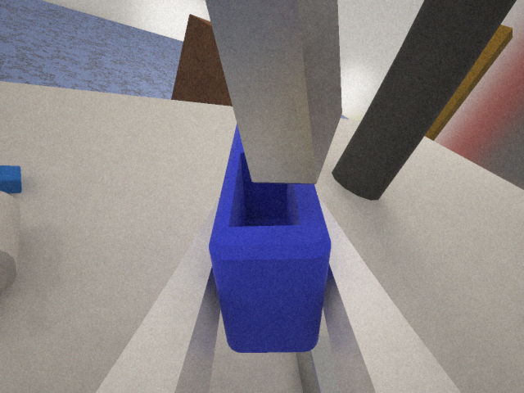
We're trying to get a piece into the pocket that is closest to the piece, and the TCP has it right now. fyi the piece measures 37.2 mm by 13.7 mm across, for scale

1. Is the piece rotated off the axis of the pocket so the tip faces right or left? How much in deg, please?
right, 9°

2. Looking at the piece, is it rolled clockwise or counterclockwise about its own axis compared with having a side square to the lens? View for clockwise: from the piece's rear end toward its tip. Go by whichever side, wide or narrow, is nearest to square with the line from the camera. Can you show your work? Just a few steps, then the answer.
Across its tip, its midline runs from (282,145) to (328,144)
Square to the camera, that would run from (281,148) to (328,141)
So it's rolled about 16° clockwise
So: clockwise

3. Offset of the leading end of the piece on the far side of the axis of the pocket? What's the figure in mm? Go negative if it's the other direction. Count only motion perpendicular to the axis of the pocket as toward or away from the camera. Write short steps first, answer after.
Tip at (304,145), pocket at (264,181)
Gap along the axis ≈ 12.5 mm
Pushed straight in, it lands at (302,187)
Its miss has a component of 5.8 px to the near side
Scale that way ≈ 1.84 px/mm
Offset = 5.8 / 1.84 = 3.2 mm
So: -3.2

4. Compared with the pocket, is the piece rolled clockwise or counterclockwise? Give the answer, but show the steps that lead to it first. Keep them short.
Across its tip, its midline runs from (282,145) to (328,144)
Matched to the pocket, that would run from (281,149) to (328,140)
So it's rolled about 20° clockwise
So: clockwise

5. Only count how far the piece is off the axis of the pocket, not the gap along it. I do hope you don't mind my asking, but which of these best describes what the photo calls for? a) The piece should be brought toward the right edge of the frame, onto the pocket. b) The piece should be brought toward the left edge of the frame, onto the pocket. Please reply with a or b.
b

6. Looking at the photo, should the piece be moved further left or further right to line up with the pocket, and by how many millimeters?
Further left, 10.8 mm

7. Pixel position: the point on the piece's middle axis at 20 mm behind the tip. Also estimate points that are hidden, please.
(293,59)

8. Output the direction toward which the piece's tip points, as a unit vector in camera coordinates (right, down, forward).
[0.20, 0.81, 0.55]
